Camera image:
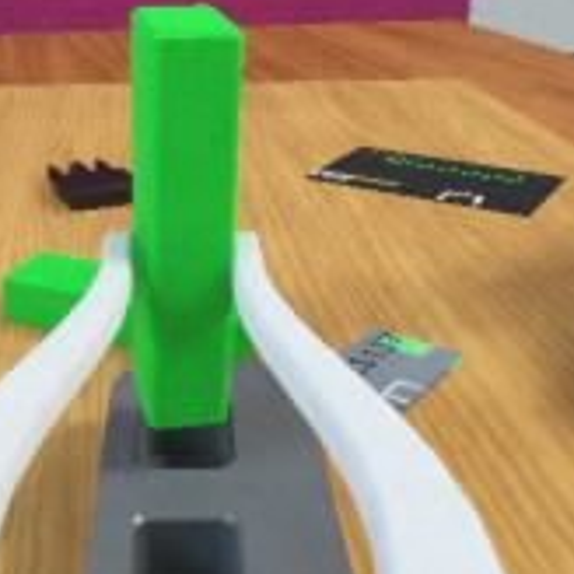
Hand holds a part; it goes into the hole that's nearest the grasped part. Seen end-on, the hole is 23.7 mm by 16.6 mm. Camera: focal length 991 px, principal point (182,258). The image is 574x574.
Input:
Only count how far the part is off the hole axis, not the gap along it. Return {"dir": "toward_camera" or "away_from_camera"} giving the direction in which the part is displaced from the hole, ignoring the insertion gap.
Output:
{"dir": "toward_camera"}

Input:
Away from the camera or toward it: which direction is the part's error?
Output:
Toward the camera.

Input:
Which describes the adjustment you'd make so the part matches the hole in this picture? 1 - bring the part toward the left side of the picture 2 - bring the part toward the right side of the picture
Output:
2

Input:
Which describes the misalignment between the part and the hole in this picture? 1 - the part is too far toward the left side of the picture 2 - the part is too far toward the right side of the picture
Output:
1

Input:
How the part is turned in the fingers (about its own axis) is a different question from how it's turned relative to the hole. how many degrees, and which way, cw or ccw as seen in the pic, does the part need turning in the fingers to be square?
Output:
11.2° cw

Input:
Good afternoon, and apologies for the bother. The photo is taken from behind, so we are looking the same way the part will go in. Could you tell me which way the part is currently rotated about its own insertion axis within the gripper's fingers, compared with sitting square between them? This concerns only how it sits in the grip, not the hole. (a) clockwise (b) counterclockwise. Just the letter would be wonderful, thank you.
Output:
b

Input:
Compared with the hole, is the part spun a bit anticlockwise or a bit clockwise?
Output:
anticlockwise

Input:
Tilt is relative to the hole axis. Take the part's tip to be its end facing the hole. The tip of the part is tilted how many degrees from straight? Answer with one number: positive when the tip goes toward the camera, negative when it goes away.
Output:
-2.6°

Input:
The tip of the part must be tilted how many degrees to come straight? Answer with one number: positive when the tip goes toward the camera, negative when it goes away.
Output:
+2.6°
